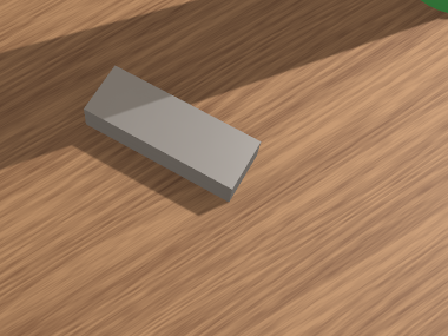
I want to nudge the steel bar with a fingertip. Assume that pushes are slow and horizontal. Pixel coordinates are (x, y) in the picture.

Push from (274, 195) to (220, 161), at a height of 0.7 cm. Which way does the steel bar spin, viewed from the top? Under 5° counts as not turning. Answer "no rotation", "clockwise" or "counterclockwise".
no rotation
